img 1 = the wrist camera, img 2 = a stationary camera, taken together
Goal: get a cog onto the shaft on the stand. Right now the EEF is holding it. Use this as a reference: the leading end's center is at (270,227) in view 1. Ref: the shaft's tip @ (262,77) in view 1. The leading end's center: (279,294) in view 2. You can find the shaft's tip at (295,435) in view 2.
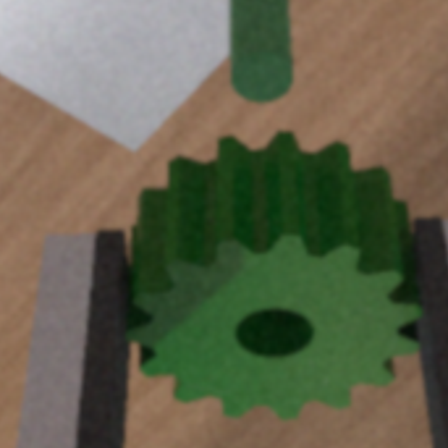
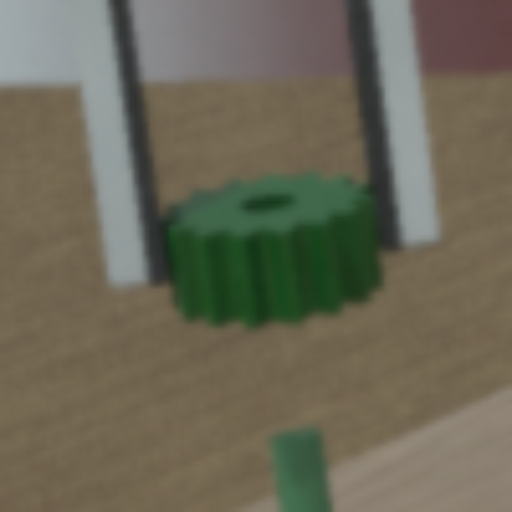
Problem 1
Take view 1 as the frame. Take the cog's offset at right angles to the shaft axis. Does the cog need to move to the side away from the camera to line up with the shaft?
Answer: No
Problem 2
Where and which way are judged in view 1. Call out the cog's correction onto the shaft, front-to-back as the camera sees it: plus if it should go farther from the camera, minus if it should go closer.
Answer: -3 mm
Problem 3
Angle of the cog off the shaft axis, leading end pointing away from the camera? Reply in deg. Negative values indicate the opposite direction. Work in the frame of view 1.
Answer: -7
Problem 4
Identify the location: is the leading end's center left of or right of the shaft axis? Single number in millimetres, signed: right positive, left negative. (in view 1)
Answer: 0
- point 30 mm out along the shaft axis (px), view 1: (270,313)
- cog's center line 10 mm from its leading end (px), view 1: (274,323)
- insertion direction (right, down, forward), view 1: [-0.01, -0.51, 0.86]
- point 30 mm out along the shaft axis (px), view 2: (261,180)
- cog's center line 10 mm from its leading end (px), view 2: (268,211)
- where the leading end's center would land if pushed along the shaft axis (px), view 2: (299,440)
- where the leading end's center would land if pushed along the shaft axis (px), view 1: (265,102)
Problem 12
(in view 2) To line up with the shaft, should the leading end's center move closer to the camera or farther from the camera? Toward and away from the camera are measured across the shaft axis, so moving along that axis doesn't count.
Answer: farther
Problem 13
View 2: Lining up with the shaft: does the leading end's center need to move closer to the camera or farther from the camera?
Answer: farther
